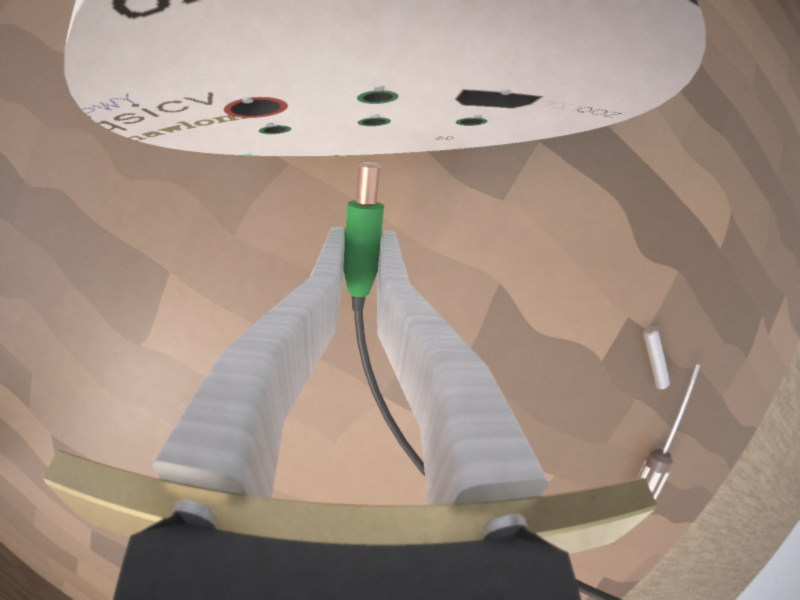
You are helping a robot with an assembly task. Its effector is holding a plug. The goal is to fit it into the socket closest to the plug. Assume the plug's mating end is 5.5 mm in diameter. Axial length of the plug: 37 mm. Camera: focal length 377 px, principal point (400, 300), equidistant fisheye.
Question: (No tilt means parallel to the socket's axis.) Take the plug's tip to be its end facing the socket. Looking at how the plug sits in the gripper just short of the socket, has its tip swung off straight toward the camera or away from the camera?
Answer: Its tip has swung 18° toward the camera.

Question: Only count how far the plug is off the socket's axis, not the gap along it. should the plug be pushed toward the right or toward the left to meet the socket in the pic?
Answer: toward the right

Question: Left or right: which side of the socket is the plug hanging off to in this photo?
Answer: left

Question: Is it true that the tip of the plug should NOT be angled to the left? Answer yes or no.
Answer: no

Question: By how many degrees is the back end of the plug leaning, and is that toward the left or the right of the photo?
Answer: 8°, toward the left.

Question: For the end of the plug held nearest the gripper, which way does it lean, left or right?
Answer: left

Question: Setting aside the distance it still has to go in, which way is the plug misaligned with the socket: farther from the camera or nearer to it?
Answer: Farther

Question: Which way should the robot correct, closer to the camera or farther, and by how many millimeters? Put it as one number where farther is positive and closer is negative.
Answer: -2.8 mm

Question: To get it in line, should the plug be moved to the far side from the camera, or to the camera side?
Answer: To the camera side, 2.8 mm.
